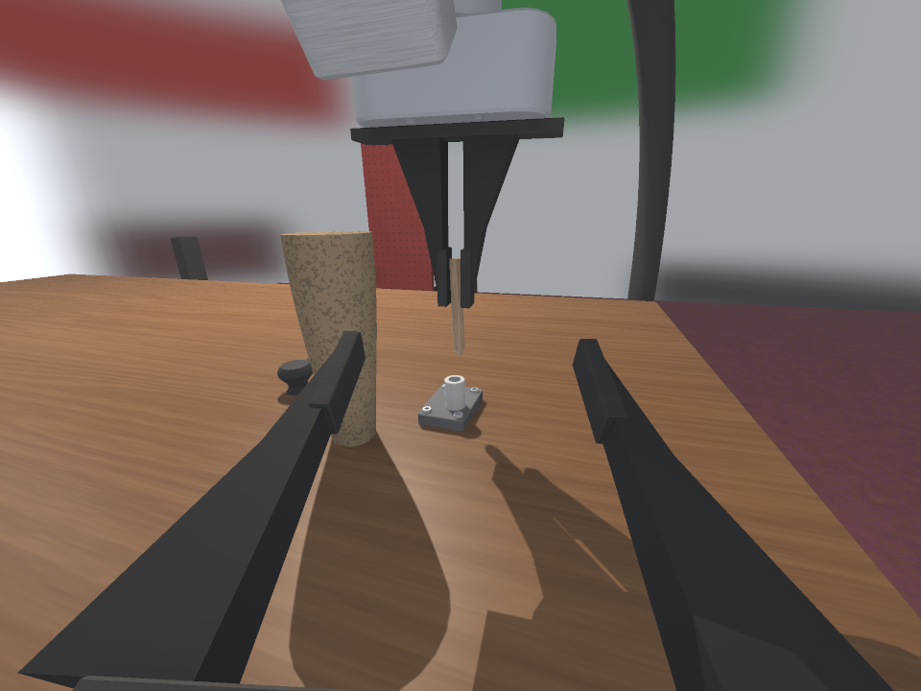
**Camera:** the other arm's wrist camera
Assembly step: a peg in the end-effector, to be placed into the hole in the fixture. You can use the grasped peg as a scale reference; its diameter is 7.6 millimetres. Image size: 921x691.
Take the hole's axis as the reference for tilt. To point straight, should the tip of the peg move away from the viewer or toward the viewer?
away

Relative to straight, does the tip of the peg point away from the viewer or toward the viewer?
toward

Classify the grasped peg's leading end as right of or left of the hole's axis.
Right

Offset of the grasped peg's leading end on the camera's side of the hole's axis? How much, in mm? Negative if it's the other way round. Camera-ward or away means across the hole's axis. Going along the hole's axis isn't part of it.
1.1

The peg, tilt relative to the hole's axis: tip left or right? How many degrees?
Right, 1 degree

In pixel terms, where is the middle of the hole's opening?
[454, 379]

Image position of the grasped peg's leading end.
[459, 354]

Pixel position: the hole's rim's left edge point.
[448, 379]

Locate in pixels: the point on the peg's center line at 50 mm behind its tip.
[456, 277]

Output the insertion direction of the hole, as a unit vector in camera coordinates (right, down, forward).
[0.02, 0.94, 0.34]

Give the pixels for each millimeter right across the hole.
1.5

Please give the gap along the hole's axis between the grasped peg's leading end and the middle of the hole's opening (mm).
18.5 mm

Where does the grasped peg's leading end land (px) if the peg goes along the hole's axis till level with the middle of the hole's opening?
[459, 379]

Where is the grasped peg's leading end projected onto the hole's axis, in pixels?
[454, 353]
